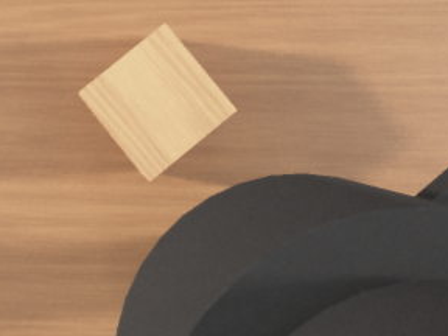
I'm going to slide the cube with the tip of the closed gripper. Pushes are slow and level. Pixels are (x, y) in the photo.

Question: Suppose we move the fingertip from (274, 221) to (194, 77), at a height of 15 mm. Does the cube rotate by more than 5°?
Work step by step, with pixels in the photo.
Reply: In the photo, it goes mostly up.
The center of mass is at (151, 102).
The push's line passes right of the center of mass.
Pushing up, right of the center of mass, turns it counterclockwise.
Answer: Yes.
